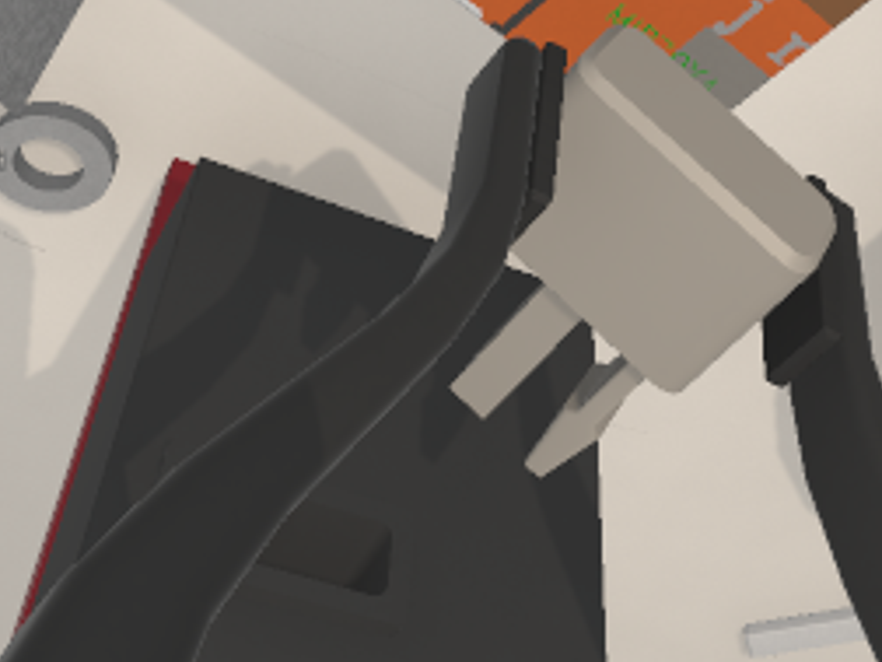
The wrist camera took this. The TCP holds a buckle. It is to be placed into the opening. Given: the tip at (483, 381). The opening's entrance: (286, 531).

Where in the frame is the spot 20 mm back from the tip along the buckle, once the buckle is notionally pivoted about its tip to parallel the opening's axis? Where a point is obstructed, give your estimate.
(578, 244)
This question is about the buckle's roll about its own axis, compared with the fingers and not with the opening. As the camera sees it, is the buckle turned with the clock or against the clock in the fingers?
with
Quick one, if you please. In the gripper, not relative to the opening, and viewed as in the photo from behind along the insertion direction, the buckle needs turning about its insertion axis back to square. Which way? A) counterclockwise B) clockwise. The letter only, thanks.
A
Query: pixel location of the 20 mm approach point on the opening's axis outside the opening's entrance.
(365, 409)
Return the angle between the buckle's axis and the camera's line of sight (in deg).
42.1
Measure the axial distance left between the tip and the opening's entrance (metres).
0.027
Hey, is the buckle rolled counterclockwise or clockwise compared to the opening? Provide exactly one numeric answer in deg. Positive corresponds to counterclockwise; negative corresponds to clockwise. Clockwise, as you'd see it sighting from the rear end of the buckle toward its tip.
-27.5
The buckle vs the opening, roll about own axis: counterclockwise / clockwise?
clockwise
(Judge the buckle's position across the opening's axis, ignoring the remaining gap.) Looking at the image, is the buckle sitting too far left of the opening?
No
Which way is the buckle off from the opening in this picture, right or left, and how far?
Right, 8 mm
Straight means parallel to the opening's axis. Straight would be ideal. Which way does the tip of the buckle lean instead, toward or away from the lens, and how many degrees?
Away from the lens, 5.4°
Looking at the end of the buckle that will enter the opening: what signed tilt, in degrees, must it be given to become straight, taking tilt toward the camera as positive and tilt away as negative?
5.4°
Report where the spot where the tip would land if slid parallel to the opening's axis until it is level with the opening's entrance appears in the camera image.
(372, 541)
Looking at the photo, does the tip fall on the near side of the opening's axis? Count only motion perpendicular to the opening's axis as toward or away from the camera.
no
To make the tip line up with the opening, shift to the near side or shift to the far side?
near side
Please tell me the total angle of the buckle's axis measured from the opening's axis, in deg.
8.1
